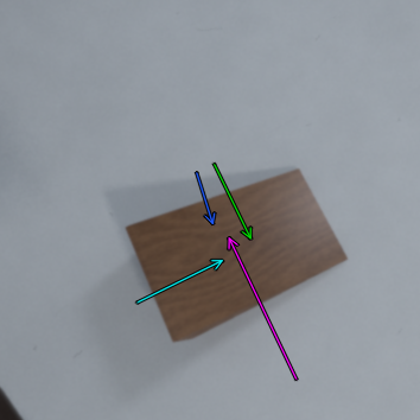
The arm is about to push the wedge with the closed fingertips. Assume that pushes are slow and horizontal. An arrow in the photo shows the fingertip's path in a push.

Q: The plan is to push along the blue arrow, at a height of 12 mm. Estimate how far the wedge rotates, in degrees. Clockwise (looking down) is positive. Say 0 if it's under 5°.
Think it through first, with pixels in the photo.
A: The push goes from [196, 172] to [212, 223].
In the photo, it goes mostly down.
The center of mass is at [223, 257].
The push's line passes through the center of mass.
Pushing down, through the center of mass, slides it with almost no turn.
Answer: 0
